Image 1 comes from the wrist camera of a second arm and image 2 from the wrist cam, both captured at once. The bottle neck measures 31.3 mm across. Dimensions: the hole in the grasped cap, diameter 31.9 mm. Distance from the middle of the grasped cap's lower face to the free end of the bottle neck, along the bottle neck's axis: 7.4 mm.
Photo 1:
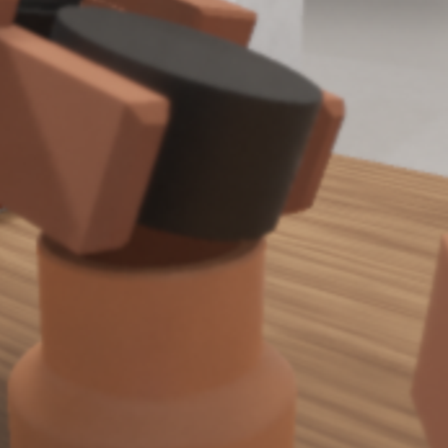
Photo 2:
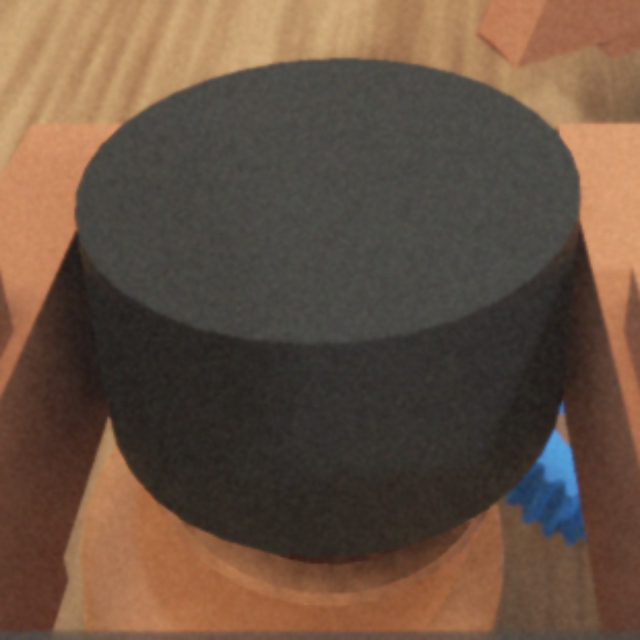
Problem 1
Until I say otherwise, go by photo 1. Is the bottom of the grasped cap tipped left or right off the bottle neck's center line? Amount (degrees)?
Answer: left, 18°
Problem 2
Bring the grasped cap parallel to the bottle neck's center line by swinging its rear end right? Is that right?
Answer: no
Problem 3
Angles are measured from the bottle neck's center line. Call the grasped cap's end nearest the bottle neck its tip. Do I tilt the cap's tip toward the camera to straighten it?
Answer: Yes.
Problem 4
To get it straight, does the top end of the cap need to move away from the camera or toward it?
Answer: Away
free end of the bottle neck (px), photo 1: (151, 233)
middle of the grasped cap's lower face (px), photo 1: (150, 181)
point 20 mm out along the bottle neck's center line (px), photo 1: (149, 89)
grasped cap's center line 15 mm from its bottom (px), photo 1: (183, 77)
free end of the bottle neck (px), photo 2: (327, 411)
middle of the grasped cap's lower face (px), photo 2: (338, 365)
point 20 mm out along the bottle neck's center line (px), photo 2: (360, 271)
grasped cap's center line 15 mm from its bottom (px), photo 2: (332, 213)
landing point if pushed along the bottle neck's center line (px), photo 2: (327, 412)
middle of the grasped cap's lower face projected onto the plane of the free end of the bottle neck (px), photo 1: (150, 233)
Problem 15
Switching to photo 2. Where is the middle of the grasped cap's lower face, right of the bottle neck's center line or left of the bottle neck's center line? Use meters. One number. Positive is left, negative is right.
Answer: 0.0000
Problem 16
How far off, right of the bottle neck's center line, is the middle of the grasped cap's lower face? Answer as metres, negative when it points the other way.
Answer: 0.0000
